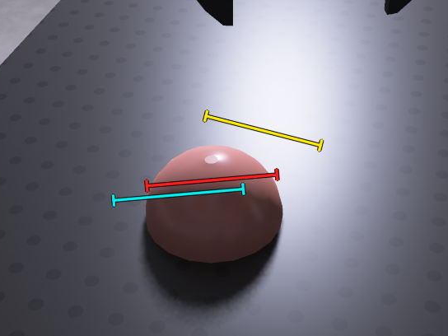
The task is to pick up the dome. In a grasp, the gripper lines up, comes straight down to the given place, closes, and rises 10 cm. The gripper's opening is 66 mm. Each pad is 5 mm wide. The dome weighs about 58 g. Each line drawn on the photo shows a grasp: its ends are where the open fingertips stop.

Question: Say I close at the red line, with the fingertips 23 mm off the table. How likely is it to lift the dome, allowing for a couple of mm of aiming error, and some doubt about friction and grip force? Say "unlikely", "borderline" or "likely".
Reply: unlikely
